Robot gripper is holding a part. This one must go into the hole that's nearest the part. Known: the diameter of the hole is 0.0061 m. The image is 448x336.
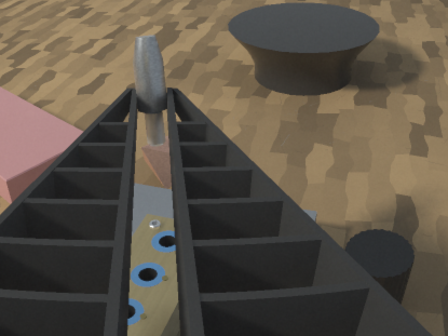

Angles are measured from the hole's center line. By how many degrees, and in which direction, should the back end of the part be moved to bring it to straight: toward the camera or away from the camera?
14°, toward the camera
